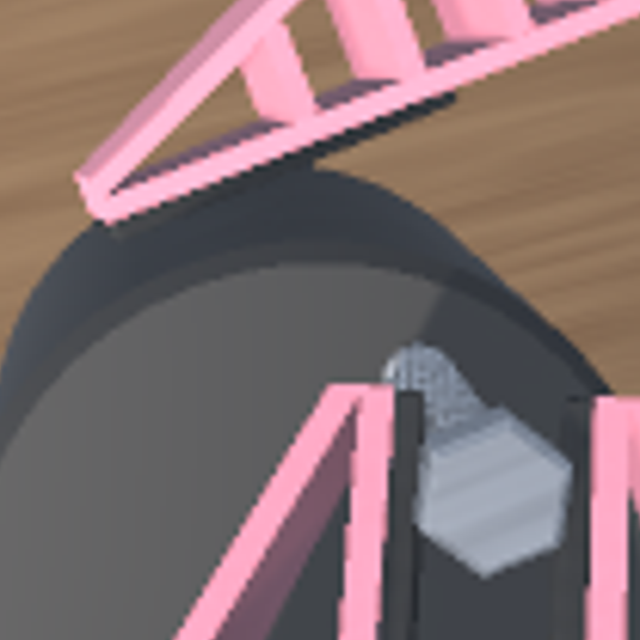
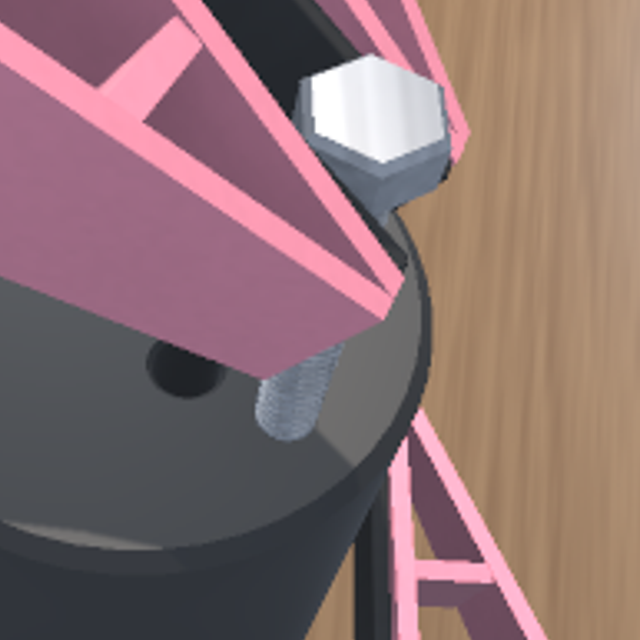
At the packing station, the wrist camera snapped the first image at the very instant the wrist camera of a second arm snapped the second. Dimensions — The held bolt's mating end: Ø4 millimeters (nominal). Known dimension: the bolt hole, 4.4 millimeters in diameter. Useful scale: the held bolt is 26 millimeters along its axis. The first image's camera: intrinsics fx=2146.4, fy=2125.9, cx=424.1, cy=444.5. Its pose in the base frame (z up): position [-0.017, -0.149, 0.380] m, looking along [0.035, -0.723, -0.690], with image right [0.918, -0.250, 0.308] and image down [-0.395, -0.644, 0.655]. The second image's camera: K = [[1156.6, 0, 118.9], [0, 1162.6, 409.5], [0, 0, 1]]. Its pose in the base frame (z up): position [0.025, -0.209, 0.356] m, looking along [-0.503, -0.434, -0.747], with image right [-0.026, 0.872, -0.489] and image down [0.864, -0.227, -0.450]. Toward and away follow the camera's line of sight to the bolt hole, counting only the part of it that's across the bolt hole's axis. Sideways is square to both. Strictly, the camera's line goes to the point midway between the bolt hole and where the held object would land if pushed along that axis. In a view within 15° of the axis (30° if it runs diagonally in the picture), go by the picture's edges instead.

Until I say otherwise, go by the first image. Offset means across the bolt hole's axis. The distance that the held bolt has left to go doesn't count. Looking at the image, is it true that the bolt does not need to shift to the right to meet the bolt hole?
Yes
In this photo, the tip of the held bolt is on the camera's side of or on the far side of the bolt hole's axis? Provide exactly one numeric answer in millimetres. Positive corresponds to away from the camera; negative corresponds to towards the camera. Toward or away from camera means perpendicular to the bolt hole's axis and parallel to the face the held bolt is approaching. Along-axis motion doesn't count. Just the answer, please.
-5.6
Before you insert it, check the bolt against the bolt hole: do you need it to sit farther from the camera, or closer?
Farther
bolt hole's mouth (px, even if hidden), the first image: (398, 500)
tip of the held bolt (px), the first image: (417, 379)
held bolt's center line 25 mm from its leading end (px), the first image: (494, 494)
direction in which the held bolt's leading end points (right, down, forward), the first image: [-0.14, -0.23, 0.96]
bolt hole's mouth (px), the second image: (186, 365)
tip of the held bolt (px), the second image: (285, 414)
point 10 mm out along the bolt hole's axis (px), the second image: (200, 269)
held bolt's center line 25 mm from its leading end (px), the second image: (371, 125)
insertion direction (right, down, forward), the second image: [-0.03, 0.50, 0.86]
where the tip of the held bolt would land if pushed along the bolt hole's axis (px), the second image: (284, 417)
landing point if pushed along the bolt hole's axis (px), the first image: (416, 377)
